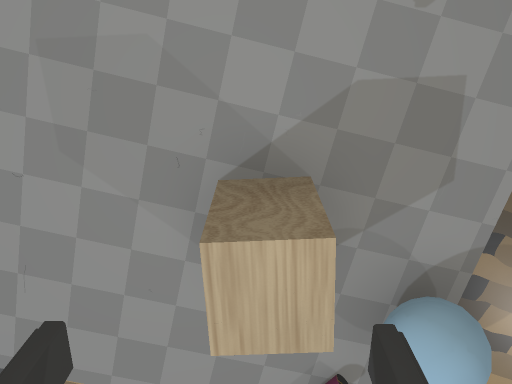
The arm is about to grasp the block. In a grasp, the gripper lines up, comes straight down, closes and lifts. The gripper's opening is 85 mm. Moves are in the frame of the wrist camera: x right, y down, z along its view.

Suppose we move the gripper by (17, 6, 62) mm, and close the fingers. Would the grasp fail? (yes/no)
yes
